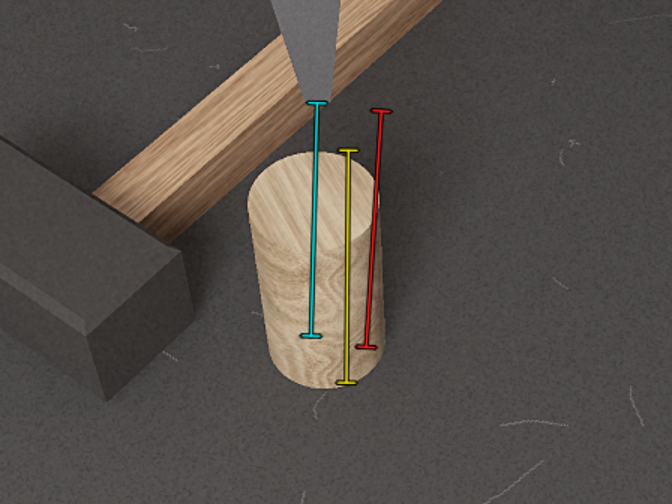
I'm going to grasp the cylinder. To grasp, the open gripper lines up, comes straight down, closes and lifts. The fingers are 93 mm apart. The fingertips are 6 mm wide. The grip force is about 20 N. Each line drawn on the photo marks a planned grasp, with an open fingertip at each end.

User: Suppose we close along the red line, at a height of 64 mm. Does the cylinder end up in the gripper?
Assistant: No
